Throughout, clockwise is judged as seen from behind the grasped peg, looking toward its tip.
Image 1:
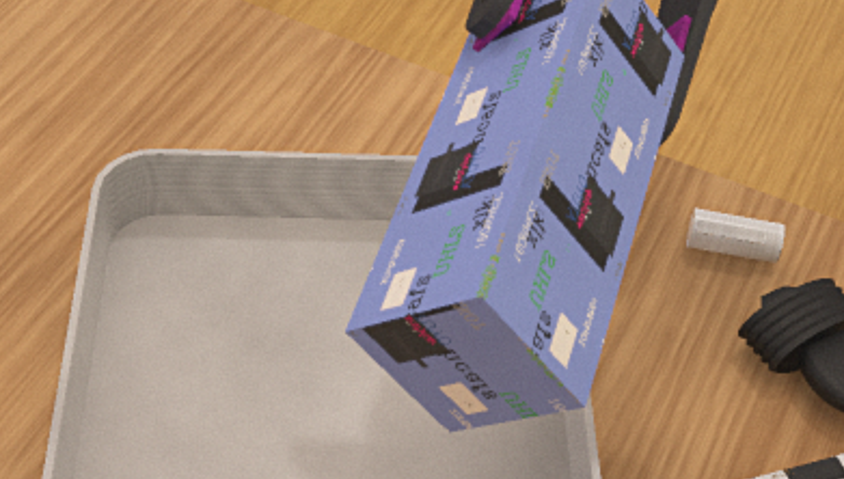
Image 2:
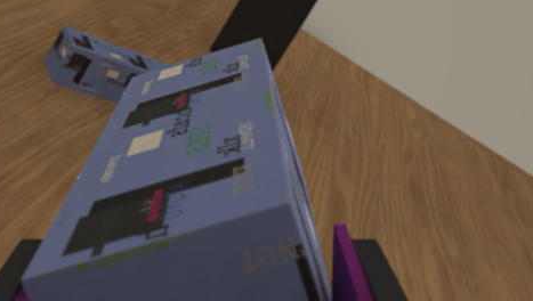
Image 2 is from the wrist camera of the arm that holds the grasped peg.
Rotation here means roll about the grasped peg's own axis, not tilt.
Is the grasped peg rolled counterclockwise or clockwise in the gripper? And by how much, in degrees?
Counterclockwise, 17.5 degrees
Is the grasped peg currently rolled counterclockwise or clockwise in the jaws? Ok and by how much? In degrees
Counterclockwise, 17.5 degrees
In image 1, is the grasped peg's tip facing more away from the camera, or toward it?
Toward
